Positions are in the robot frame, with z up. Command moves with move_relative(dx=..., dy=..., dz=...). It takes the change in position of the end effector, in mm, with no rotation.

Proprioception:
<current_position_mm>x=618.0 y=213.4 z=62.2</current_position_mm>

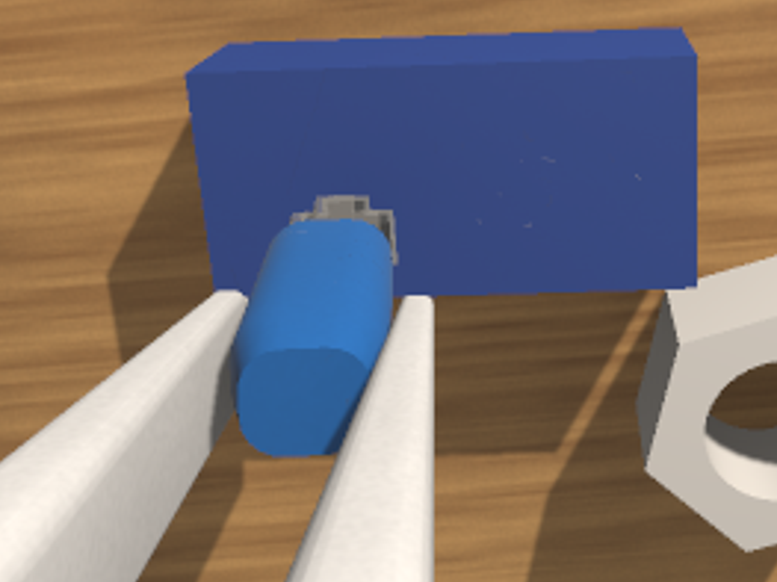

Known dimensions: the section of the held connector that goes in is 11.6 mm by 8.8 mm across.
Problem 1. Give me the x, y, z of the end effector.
x=618.0 y=213.4 z=62.2
